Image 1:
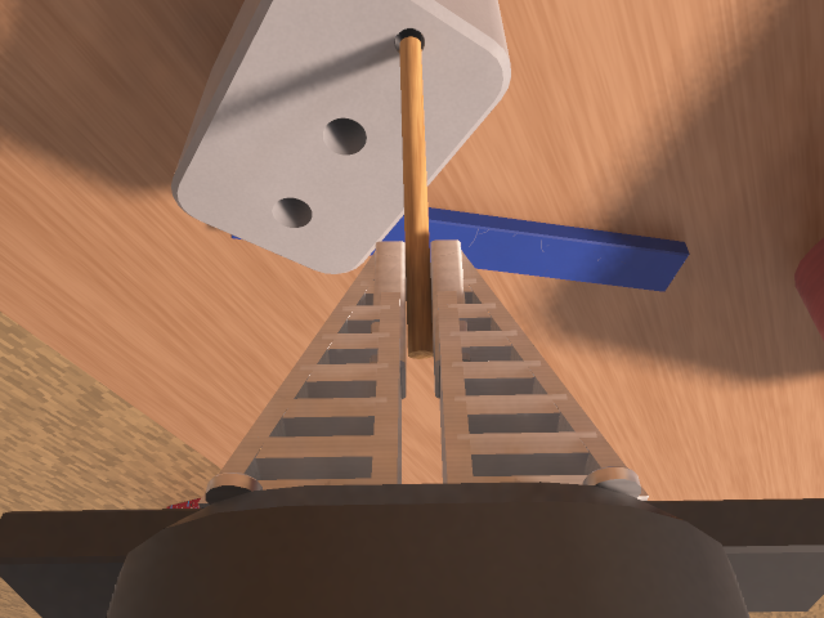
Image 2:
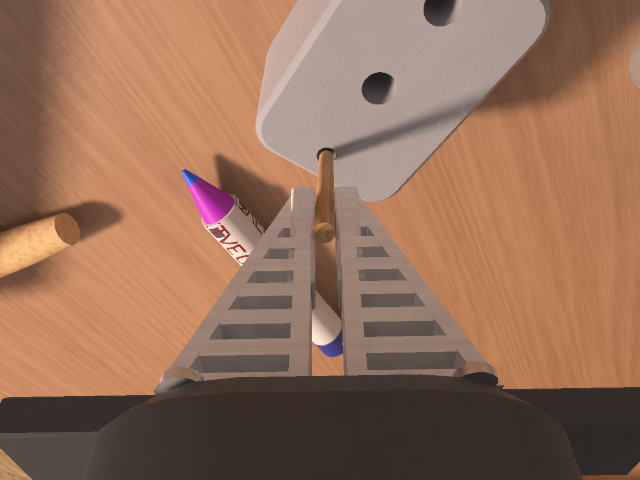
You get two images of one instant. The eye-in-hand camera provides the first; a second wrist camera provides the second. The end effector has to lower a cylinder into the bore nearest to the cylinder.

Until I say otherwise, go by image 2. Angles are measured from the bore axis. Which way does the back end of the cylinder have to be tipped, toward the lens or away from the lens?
Away from the lens
